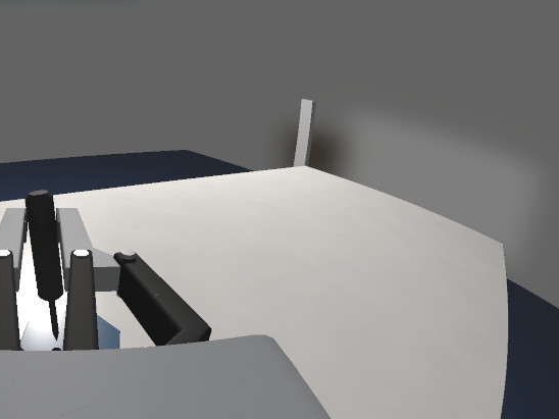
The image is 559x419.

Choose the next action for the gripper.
Swing the gripped part's rear end 7° to the right and 4° toward the viewer, pivoting on its bottom. Move the gripped part 0.23 cm toward the viewer. Then slide it straight in.
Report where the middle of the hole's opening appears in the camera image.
(56, 350)
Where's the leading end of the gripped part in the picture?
(56, 340)
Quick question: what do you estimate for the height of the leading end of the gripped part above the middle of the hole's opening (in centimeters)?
0.51 cm
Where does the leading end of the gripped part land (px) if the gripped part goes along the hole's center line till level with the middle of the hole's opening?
(56, 347)
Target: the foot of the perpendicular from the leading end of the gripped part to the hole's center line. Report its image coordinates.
(56, 343)
